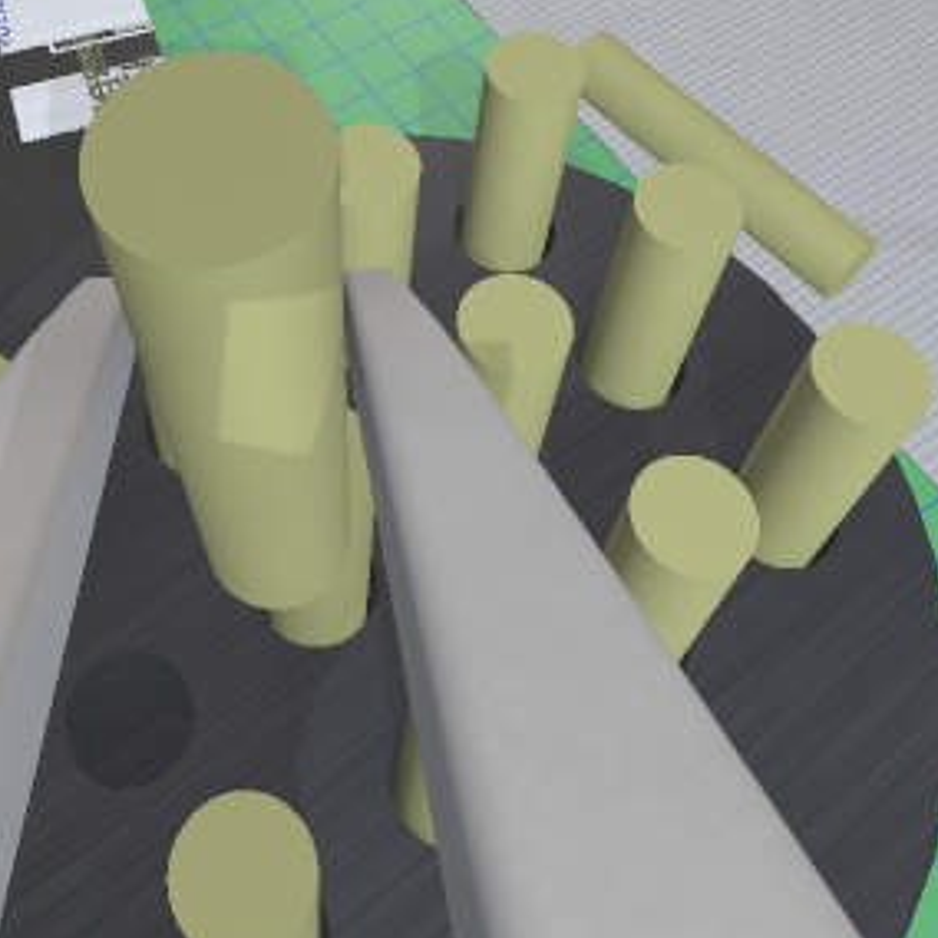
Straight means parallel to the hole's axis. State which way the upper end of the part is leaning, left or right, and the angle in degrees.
Left, 3 degrees
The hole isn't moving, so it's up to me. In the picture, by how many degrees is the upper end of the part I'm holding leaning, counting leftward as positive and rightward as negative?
3°
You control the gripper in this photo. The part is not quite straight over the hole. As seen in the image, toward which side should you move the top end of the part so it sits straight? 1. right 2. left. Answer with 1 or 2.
1
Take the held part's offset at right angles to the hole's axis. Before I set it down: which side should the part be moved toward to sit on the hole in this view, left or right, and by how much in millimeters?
Left, 32.7 millimeters
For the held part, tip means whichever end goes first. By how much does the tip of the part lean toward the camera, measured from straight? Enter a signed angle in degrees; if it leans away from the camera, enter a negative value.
-4°
